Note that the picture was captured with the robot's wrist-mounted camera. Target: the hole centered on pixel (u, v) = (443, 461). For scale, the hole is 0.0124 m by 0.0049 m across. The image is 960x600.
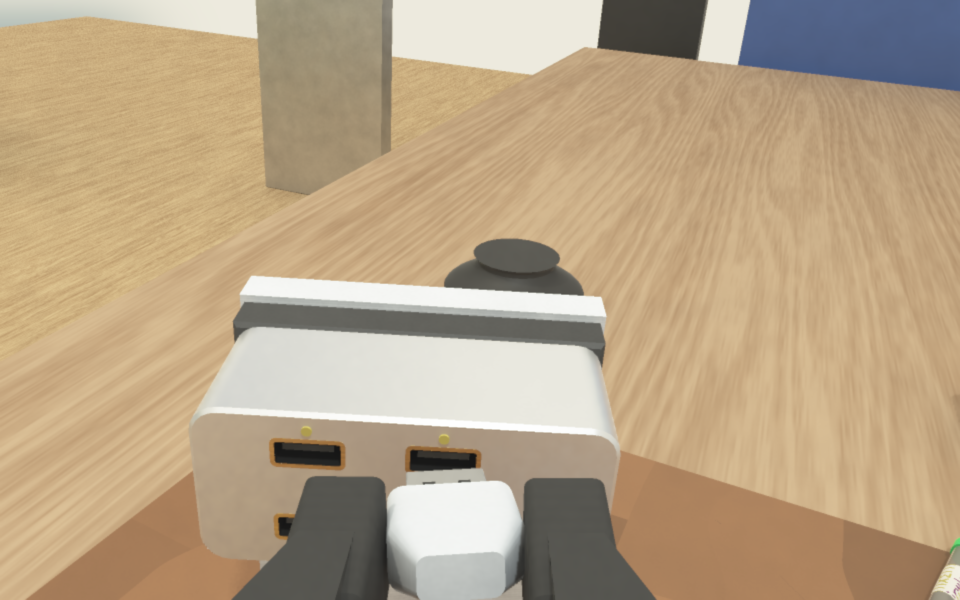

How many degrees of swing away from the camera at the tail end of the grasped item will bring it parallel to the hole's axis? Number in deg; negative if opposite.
+17.4

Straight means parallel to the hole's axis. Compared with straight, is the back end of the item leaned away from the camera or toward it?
Toward the camera

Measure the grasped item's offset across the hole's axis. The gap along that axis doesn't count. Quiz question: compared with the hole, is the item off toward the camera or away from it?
Toward it

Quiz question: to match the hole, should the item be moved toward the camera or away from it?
Away from it

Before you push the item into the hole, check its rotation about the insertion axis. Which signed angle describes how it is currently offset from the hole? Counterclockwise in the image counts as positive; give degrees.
+3.5°

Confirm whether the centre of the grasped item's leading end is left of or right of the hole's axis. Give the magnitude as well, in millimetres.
0.6 mm right
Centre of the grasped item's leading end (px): [444, 483]
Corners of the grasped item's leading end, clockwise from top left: [405, 471], [482, 467], [483, 494], [406, 499]
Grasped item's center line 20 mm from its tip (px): [454, 540]
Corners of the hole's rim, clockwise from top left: [410, 449], [477, 453], [475, 474], [409, 470]
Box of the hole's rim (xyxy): [409, 449, 477, 474]
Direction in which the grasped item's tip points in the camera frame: [-0.11, -0.16, 0.98]
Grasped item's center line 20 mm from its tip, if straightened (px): [437, 578]
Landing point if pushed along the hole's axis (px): [450, 408]
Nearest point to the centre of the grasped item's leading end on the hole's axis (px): [436, 541]
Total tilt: 18.2 degrees
